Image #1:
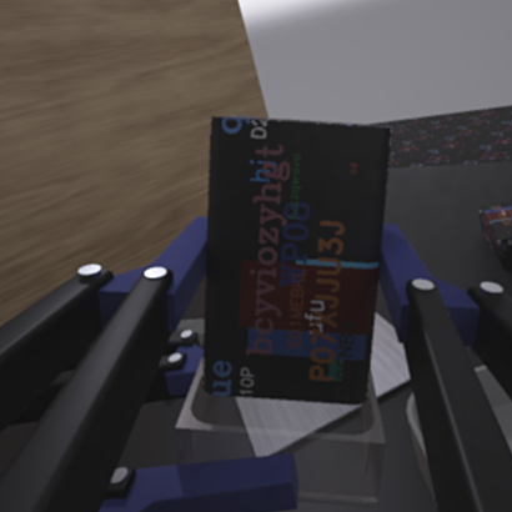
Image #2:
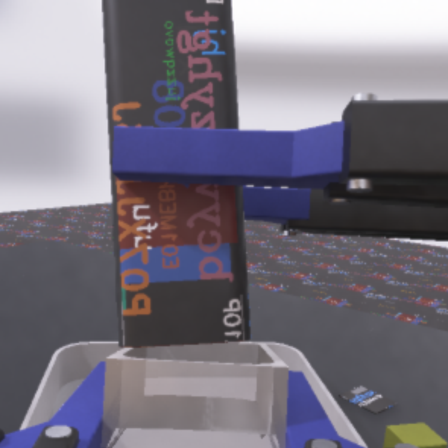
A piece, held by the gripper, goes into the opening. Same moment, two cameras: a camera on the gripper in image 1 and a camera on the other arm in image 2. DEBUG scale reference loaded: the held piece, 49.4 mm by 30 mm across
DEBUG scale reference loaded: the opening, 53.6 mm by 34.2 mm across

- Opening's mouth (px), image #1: (284, 385)
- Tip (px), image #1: (286, 369)
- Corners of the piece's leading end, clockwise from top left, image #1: (220, 339), (358, 349), (370, 406), (198, 394)
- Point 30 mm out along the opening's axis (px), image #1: (289, 300)
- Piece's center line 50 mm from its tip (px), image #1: (296, 218)
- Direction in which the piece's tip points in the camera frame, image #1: [-0.06, 0.99, 0.14]
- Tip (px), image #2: (189, 336)
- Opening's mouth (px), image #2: (201, 348)
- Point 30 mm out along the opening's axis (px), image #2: (206, 235)
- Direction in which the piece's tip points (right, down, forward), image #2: [0.05, 1.00, -0.02]
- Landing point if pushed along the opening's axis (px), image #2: (189, 348)
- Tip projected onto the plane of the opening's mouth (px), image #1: (286, 378)

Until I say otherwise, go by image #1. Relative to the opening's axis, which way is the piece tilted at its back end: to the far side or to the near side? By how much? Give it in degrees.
Far side, 6 deg

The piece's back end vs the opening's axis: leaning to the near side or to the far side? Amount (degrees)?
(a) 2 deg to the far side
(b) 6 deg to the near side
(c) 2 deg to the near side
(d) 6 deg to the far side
d

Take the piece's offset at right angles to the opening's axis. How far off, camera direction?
3 mm too far from the camera.

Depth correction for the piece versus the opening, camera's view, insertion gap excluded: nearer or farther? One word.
nearer
